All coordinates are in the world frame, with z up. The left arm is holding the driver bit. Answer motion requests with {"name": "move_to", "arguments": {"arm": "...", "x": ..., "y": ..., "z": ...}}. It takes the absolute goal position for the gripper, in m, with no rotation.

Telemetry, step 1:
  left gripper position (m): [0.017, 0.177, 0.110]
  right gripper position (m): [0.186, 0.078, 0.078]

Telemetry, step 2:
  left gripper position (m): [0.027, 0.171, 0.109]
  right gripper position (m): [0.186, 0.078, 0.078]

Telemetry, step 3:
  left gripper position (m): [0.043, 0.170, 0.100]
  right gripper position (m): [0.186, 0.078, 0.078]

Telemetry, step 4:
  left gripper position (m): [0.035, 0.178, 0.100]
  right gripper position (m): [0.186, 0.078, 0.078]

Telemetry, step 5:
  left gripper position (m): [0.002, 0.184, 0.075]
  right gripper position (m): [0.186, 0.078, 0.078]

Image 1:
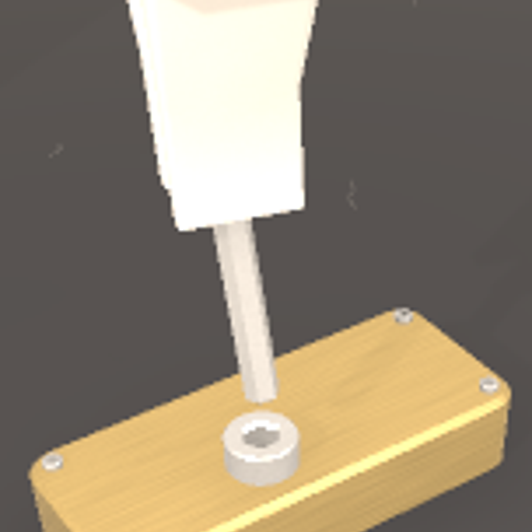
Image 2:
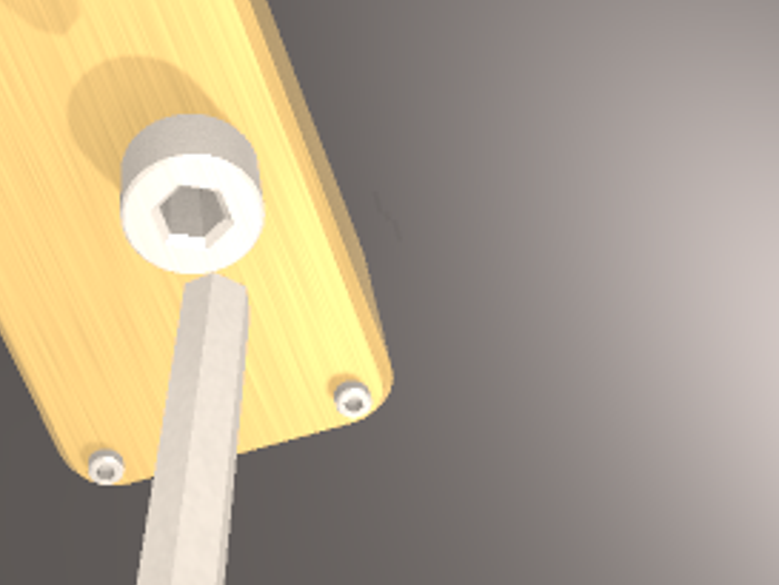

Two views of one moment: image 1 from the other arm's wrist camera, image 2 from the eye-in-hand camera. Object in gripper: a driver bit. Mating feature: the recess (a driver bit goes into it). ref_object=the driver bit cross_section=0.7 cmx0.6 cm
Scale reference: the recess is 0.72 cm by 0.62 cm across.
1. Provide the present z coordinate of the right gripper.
0.078 m

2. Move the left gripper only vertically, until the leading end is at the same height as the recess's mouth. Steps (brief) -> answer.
Now at [0.002, 0.184, 0.075]
Move by [0.000, 0.000, -0.011]
x: 0.002 + 0.000 = 0.002
y: 0.184 + 0.000 = 0.184
z: 0.075 - 0.011 = 0.064
So: {"name": "move_to", "arguments": {"arm": "left", "x": 0.002, "y": 0.184, "z": 0.064}}
